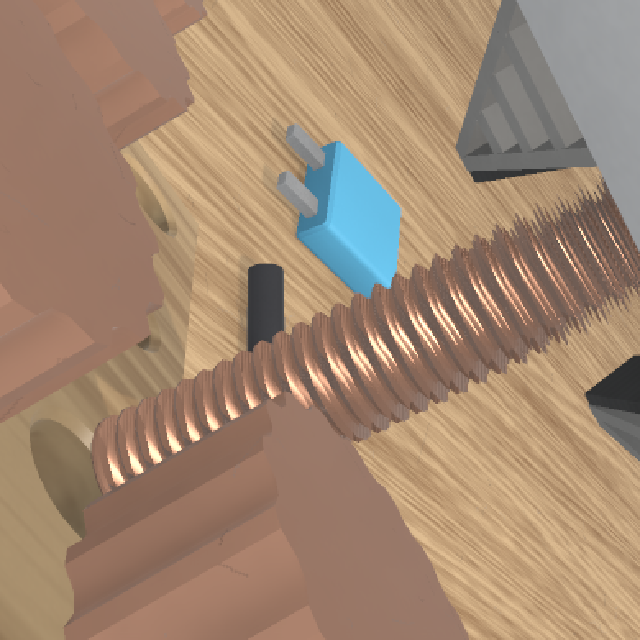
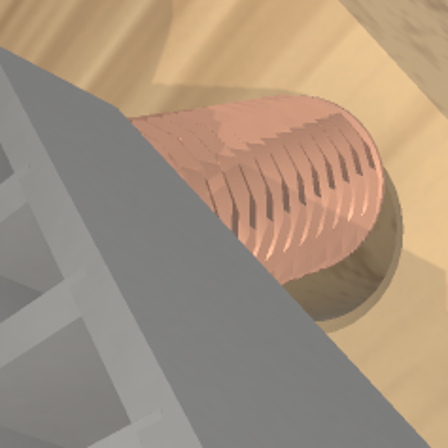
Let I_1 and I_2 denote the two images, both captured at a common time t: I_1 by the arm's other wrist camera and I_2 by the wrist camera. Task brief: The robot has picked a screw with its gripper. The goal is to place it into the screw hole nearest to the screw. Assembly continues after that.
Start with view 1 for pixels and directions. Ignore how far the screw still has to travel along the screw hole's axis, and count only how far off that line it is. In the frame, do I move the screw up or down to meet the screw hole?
up

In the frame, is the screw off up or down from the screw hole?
down

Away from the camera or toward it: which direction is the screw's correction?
Toward the camera.

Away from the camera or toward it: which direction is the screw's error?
Away from the camera.

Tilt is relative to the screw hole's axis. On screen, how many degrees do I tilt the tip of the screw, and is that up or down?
4°, down

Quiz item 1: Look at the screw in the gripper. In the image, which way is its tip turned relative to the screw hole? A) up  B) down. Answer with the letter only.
A

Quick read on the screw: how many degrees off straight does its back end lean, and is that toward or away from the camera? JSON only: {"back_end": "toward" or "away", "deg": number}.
{"back_end": "toward", "deg": 5}
